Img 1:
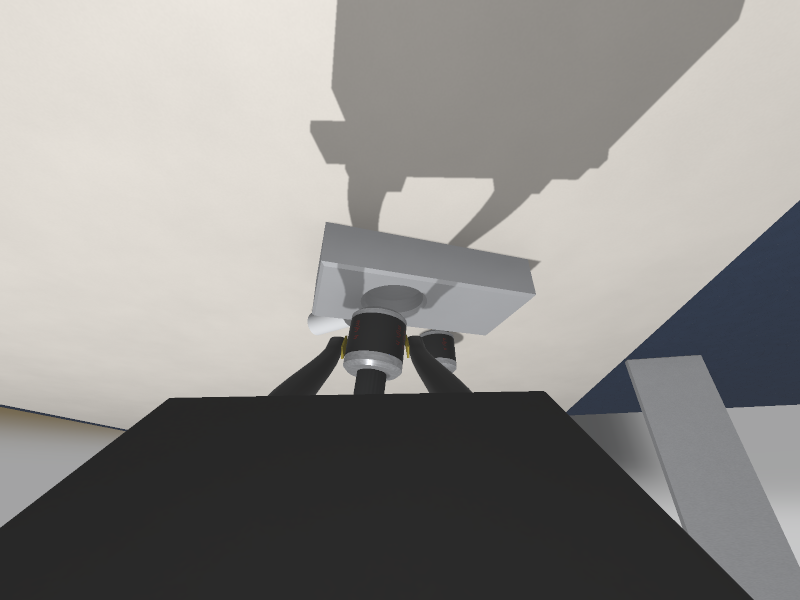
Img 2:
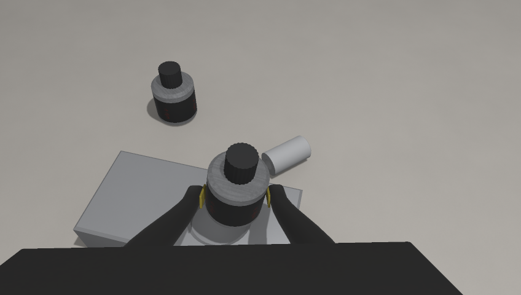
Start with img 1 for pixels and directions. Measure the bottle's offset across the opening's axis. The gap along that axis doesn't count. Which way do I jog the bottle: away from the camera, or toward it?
toward
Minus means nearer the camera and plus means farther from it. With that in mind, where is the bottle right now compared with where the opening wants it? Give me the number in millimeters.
+1.4 mm
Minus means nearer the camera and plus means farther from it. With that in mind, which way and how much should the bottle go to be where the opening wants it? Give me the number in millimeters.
-1.4 mm
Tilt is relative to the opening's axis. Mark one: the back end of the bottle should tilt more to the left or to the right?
right
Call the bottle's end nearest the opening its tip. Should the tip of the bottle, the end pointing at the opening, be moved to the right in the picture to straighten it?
No
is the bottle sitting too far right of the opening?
no
